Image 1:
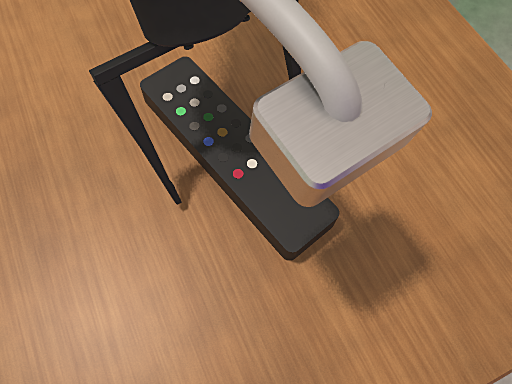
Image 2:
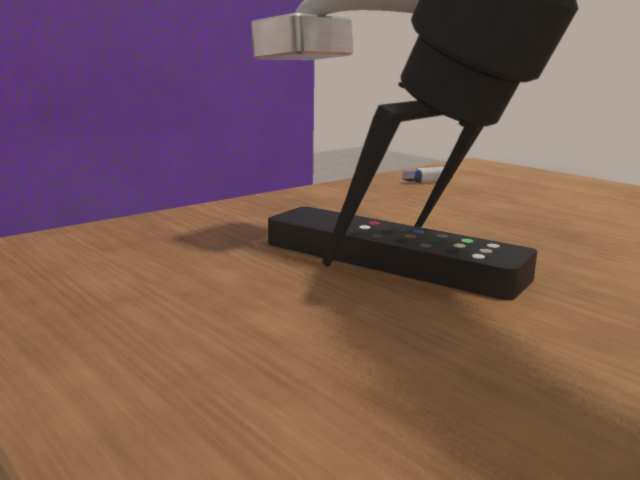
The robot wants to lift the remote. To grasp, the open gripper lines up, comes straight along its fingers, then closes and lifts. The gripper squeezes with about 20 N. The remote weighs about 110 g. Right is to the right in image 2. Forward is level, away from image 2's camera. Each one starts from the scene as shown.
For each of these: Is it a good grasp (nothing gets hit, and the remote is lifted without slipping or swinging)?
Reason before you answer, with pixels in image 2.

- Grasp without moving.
Open fingertips: (327, 263) and (416, 227)
Their height above the table: 8 mm
Way in: clear.
The fingers overlap it by 12 mm from their tips.
Width at the pads: 44 mm
Once gripped, the pads press on it about 5° from head-on.
Weight: about 110 g
Center of mass: (391, 246)
The pads can hold that.
Answer: Yes.

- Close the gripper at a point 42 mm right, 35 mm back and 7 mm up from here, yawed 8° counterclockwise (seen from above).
Open fingertips: (420, 278) and (479, 232)
Their height above the table: 15 mm
Way in: clear.
The fingers overlap it by 5 mm from their tips.
Width at the pads: 44 mm
Once gripped, the pads press on it about 5° from head-on.
Weight: about 110 g
Center of mass: (391, 246)
The pads can hold that.
Answer: Yes.

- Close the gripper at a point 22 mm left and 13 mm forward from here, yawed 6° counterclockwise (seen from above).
Open fingertips: (297, 258) and (375, 220)
Their height above the table: 8 mm
Way in: clear.
The fingers overlap it by 12 mm from their tips.
Width at the pads: 44 mm
Once gripped, the pads press on it head-on.
Weight: about 110 g
Center of mass: (391, 246)
The pads can hold that.
Answer: Yes.

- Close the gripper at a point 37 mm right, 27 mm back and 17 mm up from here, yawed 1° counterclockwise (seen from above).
Open fingertips: (399, 252) and (479, 214)
Their height above the table: 25 mm
Way in: clear.
Between the pads: nothing. They close 7 mm short of it.
Answer: No.

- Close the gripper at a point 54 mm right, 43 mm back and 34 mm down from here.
Open fingertips: (429, 352) and (505, 297)
Their height above the table: -26 mm
Way in: a finger hits the table at (455, 316).
Answer: No.

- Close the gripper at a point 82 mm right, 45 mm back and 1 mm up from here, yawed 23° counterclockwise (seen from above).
Open fingertips: (531, 301) and (524, 243)
Their height above the table: 9 mm
Way in: clear.
The fingers overlap it by 10 mm from their tips.
They meet a corner or a slope.
That's too steep for friction to hold.
Answer: No.

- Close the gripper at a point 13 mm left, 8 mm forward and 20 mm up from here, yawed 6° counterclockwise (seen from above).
Open fingertips: (313, 228) and (390, 195)
Their height above the table: 28 mm
Way in: clear.
Between the pads: nothing. They close 10 mm short of it.
Answer: No.

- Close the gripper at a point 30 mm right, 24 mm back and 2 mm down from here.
Open fingertips: (383, 282) and (466, 240)
Their height above the table: 6 mm
Way in: clear.
The fingers overlap it by 13 mm from their tips.
Width at the pads: 44 mm
Once gripped, the pads press on it head-on.
Weight: about 110 g
Center of mass: (391, 246)
The pads can hold that.
Answer: Yes.
